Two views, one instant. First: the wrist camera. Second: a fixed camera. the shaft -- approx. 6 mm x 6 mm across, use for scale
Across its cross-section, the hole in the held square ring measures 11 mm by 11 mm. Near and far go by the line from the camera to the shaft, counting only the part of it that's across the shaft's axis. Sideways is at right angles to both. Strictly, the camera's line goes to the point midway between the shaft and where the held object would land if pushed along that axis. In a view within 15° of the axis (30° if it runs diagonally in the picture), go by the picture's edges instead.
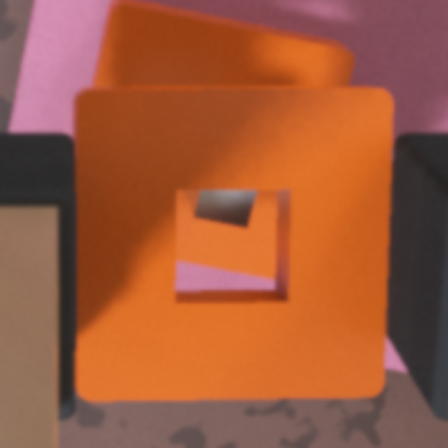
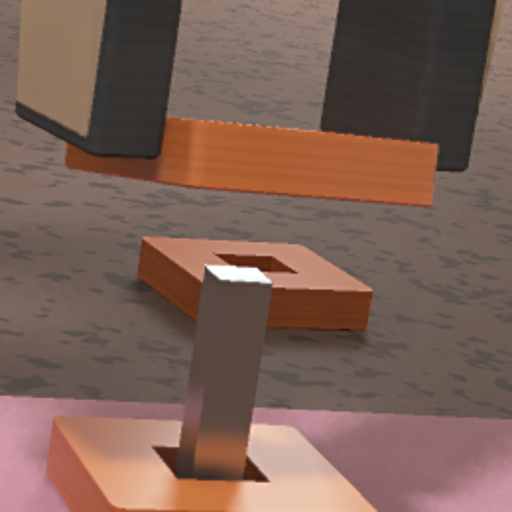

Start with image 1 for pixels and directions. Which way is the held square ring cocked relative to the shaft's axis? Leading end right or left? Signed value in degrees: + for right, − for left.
-6
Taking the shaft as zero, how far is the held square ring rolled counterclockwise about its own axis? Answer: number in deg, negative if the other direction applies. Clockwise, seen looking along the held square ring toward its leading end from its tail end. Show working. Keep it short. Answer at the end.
Across its leading end, its midline runs from [220, 382] to [224, 85]
Matched to the shaft, that would run from [190, 379] to [254, 88]
So it's rolled about 12° counterclockwise
Final answer: 12
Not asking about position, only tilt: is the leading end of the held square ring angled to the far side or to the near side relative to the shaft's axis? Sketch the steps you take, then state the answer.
If it were straight, the held square ring would be seen about 19° from end-on
It's seen about 12° from end-on
Its tail end leans 19 - 12 = 7° to the near side, so its leading end points to the far side
Final answer: Far side
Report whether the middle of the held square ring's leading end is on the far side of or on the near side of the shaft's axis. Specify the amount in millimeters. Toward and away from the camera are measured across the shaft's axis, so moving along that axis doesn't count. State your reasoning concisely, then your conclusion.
Image 1: leading end at [222, 236], shaft at [227, 197]
Image 2: leading end at [244, 187], shaft at [238, 274]
Let g be the gap along the axis, d the offset away from image 1's camera, and s the offset to the right in image 1
s ≈ -2.0 mm
In image 1 it looks 3.5 mm out along the axis: 0.3 g + 0.95 d + 0.02 s = 3.5
In image 2 it looks 9.4 mm out along the axis: 0.97 g - 0.14 d + 0.18 s = 9.4
Solving: g = 10.1 mm, d = 0.5 mm
Final answer: 0.5 mm to the far side
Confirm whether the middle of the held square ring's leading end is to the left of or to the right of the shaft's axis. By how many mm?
2.0 mm left
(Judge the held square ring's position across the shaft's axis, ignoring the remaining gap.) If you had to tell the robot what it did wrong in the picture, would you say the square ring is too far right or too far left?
I'd say it's too far left.
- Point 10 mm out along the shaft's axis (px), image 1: [238, 224]
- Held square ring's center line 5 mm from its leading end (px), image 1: [230, 243]
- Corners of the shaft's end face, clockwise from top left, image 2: [205, 265], [256, 268], [272, 282], [220, 279]
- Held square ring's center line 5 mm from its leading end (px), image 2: [249, 141]
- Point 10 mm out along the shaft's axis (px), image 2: [252, 186]
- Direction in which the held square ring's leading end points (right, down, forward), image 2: [-0.10, 0.99, 0.04]
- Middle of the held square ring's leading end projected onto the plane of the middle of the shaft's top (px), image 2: [231, 276]
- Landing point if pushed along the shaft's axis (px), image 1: [211, 208]
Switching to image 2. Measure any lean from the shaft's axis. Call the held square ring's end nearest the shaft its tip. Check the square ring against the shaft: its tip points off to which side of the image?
Right
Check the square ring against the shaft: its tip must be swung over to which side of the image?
Left
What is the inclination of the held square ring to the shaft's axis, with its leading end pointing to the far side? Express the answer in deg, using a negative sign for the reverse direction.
-9
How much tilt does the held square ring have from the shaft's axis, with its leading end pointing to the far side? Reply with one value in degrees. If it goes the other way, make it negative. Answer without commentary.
-9
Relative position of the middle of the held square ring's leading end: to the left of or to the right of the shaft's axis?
Left
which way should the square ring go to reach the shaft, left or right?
right
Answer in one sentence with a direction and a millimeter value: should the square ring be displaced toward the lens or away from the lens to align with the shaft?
It should be displaced 1.9 mm away from the lens.
